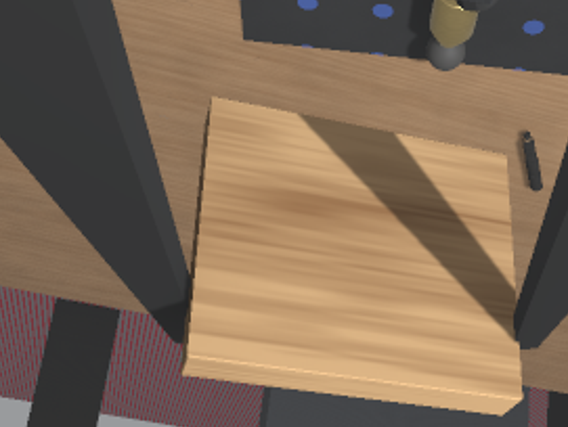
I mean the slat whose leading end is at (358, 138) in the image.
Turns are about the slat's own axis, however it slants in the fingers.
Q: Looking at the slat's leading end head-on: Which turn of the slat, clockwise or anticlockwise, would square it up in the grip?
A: clockwise
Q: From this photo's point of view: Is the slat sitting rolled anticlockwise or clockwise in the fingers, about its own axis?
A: clockwise
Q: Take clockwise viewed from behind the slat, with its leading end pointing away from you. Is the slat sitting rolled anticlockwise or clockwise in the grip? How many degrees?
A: 17° clockwise
